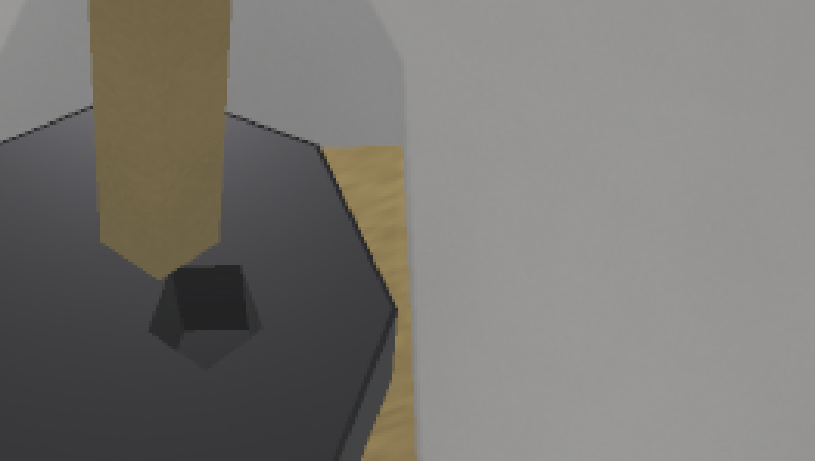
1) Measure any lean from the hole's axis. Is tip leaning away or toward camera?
toward
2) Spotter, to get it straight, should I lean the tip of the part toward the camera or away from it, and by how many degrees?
Away from the camera, 6°
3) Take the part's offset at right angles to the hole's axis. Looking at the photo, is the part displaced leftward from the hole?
Yes
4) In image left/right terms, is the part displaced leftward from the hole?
Yes
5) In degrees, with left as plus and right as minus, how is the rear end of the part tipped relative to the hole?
-5°
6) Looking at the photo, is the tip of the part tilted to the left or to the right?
To the left.
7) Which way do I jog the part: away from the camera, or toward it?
away
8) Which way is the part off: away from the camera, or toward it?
toward
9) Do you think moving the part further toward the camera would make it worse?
Yes
